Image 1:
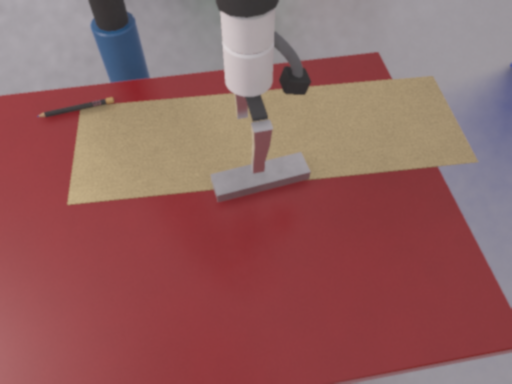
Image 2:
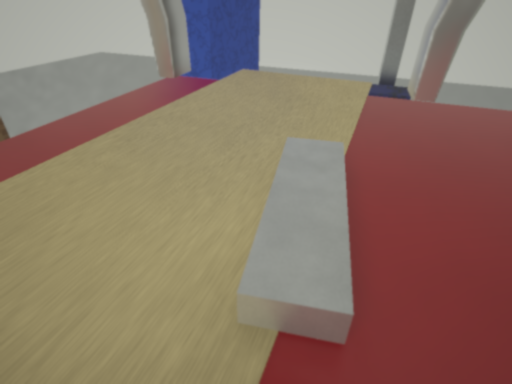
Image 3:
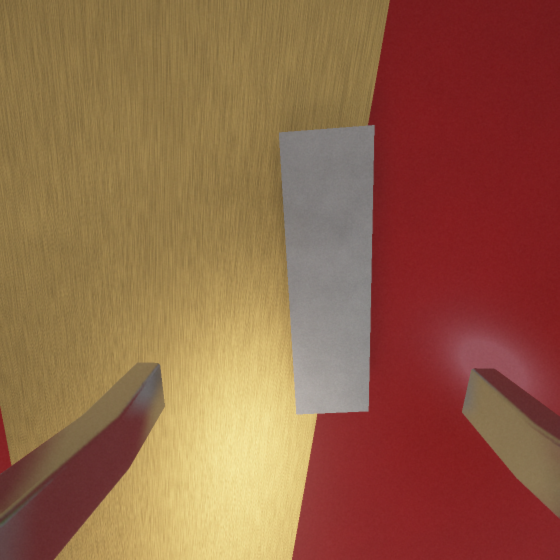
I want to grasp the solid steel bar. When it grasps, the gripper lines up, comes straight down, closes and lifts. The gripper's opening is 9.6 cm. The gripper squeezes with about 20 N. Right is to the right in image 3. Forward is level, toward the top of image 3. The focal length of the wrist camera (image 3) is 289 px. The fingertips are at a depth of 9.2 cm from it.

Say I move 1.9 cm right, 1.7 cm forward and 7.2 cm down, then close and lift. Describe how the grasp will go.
It's held firmly, and lifts cleanly.

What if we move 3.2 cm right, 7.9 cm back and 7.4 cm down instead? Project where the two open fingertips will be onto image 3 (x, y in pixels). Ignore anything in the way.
[273, 420] and [425, 423]

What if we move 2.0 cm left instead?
[102, 385] and [403, 391]
